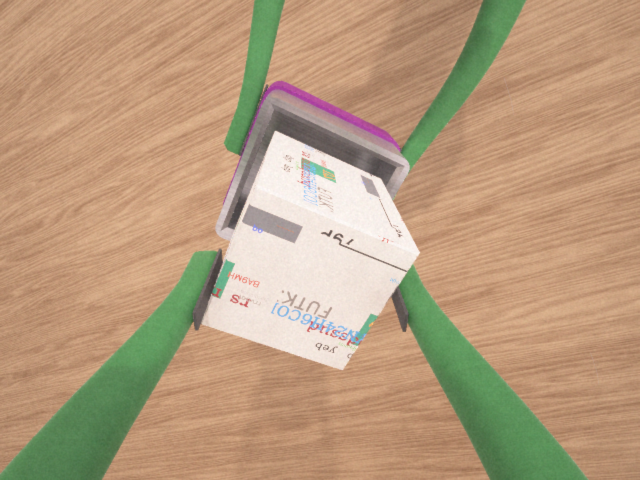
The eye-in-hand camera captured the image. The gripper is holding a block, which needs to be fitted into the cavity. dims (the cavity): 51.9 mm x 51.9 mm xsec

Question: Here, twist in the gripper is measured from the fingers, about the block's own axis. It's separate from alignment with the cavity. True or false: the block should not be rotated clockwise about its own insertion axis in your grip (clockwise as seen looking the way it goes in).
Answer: True
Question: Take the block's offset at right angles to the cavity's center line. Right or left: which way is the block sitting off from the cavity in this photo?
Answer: left
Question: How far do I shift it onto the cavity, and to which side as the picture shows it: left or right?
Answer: 2 mm to the right
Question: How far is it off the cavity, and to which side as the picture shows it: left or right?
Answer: 2 mm to the left
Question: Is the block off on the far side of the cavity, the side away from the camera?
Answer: Yes
